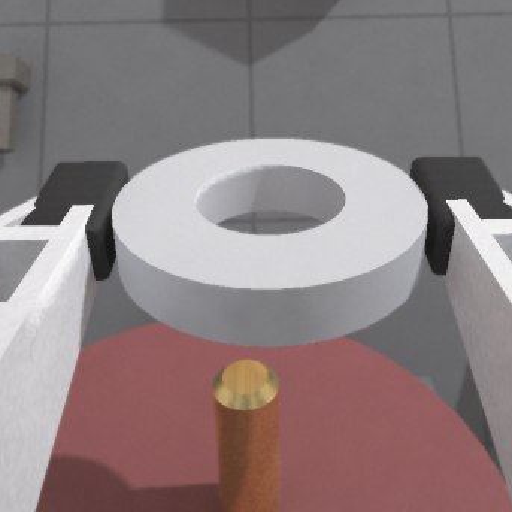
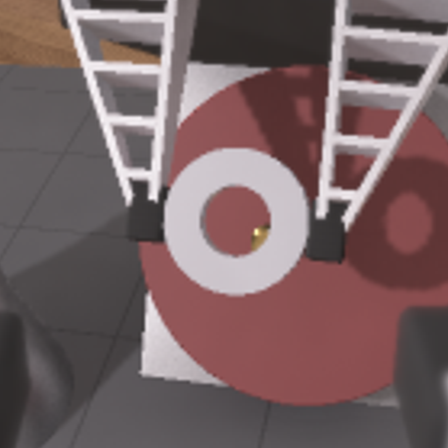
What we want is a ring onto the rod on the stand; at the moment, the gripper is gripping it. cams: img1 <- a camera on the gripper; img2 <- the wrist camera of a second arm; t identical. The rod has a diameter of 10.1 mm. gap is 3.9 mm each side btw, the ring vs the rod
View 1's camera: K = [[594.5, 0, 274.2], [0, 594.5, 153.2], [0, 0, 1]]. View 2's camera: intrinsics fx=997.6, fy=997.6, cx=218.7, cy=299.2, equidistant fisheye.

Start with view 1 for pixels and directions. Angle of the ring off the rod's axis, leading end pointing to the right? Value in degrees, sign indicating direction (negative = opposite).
0
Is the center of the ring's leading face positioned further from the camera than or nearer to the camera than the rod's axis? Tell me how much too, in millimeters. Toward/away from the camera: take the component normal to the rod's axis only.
Nearer, 6.1 mm
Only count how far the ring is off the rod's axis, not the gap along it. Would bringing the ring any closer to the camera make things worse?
Yes
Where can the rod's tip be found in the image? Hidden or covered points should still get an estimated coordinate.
[245, 376]
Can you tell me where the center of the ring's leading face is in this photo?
[270, 245]
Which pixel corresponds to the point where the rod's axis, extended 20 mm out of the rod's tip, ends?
[241, 263]
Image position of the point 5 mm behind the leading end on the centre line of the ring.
[270, 210]
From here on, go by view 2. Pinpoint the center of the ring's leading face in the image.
[239, 220]
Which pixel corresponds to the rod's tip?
[267, 242]
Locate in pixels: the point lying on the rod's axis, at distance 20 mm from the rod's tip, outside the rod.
[256, 244]
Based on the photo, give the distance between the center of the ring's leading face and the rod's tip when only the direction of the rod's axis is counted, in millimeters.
26.6 mm
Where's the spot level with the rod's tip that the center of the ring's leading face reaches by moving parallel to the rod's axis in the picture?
[255, 219]
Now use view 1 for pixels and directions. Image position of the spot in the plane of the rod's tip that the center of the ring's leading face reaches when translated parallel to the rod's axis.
[272, 407]
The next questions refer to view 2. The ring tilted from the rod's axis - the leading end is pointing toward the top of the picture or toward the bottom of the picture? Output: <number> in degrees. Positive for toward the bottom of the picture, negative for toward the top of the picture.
0
